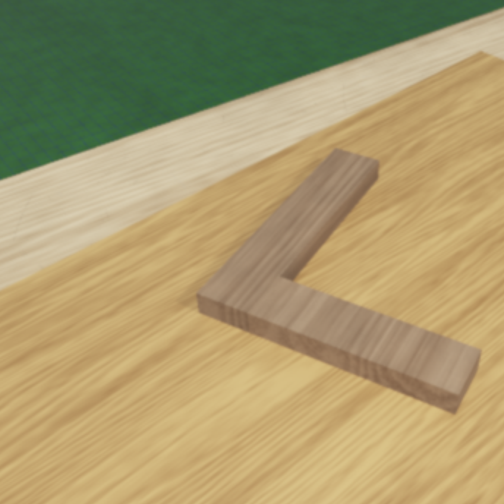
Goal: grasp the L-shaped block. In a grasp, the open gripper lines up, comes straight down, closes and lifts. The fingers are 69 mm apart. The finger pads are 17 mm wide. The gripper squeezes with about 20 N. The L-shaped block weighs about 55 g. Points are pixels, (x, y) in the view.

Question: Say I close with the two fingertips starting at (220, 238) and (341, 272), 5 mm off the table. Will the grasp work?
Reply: Yes.
